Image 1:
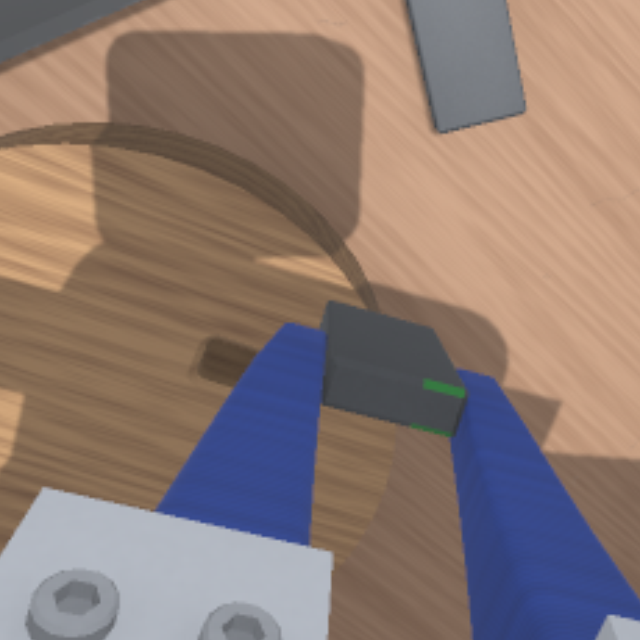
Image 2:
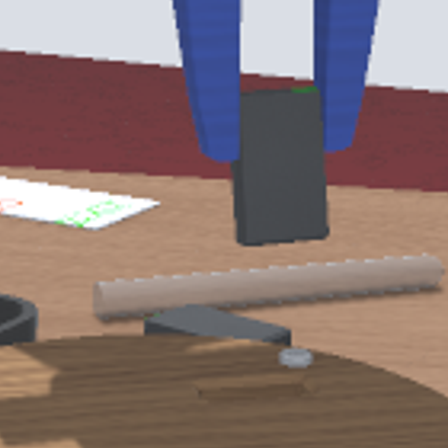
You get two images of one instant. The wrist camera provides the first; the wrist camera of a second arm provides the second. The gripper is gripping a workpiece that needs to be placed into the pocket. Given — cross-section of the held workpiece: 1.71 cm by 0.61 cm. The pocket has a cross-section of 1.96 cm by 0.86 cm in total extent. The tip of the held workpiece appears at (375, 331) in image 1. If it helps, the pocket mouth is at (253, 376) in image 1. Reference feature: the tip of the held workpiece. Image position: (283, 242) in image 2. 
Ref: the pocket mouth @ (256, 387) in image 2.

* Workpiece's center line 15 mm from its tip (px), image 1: (384, 362)
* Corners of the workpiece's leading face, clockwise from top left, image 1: (331, 303), (428, 330), (419, 358), (321, 332)
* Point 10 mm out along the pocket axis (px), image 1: (247, 407)
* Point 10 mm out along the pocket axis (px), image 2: (258, 333)
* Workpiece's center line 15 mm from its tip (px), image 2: (277, 163)
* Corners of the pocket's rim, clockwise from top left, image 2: (196, 382), (301, 375), (316, 392), (208, 399)
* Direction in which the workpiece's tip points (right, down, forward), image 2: [0.07, 0.99, 0.10]
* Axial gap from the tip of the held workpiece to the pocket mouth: 19 mm
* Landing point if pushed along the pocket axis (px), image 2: (278, 338)
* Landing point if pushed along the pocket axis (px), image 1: (370, 281)

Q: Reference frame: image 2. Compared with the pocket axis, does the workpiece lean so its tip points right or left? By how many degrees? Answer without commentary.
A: 6 degrees right

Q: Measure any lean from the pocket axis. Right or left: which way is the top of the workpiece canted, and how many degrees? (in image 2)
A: Left, 6 degrees

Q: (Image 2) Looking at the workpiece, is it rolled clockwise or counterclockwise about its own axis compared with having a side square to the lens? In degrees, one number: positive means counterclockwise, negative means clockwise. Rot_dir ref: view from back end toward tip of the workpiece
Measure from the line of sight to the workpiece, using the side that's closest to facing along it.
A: 23

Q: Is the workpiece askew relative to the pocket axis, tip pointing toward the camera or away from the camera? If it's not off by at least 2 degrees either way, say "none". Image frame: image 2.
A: Toward

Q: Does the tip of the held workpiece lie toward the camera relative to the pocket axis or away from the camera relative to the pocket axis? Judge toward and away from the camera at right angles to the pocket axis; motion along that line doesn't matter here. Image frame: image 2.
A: Away

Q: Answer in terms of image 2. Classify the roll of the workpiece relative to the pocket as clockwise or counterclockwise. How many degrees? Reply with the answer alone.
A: 6 degrees counterclockwise
